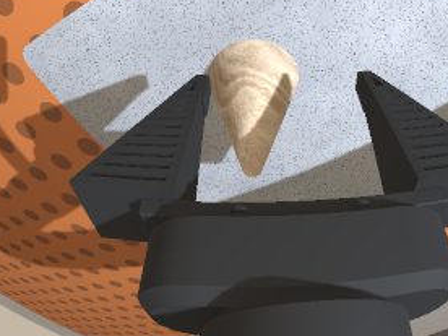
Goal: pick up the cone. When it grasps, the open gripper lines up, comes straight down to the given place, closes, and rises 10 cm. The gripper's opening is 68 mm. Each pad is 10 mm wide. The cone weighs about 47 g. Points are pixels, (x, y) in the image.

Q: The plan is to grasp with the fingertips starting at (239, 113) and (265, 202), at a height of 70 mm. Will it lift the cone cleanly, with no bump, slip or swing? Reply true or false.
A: true
